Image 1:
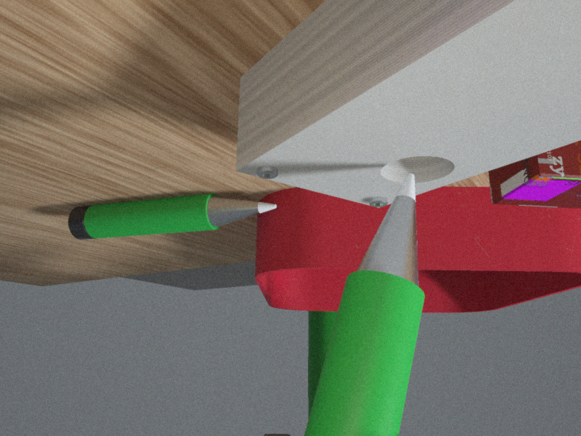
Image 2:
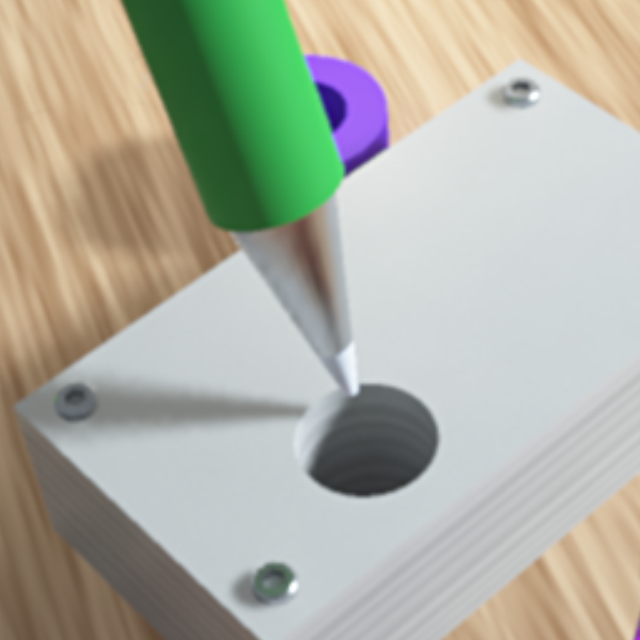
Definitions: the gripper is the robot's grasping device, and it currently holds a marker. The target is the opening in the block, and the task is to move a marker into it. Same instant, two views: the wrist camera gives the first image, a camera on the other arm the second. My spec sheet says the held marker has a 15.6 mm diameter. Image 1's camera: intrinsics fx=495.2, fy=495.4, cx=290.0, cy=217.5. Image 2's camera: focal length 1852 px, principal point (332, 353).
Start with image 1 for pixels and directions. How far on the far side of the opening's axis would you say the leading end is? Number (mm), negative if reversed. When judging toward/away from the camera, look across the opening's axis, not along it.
-4.7
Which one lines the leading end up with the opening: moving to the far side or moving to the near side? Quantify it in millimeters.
4.7 mm to the far side
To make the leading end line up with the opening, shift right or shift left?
Right
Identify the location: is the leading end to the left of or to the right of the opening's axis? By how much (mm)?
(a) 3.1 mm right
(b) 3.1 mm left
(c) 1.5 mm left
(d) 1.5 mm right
c
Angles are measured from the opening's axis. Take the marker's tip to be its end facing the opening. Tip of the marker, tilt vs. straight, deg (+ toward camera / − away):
-15°
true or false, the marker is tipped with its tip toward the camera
false
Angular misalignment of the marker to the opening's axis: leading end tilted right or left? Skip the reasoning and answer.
Right
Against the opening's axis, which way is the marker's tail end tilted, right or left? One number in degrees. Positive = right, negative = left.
-13
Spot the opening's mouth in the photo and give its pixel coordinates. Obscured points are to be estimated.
(417, 170)
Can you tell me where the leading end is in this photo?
(410, 175)
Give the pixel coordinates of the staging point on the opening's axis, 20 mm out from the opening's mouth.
(421, 254)
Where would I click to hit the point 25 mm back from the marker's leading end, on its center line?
(387, 275)
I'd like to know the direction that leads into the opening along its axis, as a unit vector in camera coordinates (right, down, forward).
[0.02, -0.96, 0.28]
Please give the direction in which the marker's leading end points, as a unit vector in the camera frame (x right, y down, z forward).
[0.29, -0.85, 0.44]
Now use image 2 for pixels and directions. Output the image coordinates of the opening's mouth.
(366, 439)
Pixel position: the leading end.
(351, 392)
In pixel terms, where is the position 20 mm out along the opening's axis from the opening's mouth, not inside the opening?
(354, 324)
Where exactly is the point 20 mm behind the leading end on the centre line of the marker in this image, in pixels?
(297, 251)
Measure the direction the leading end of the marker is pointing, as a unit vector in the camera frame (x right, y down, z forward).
[0.30, 0.79, 0.54]
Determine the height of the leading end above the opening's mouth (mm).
2.9
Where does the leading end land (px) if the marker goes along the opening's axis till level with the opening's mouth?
(352, 408)
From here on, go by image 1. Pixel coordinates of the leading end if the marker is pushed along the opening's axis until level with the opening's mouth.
(410, 163)
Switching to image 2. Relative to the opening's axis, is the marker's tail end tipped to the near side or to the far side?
Far side
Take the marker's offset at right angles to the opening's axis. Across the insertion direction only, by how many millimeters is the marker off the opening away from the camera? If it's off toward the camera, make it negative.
+4.8 mm
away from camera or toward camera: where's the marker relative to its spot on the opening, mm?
away from camera, 4.8 mm
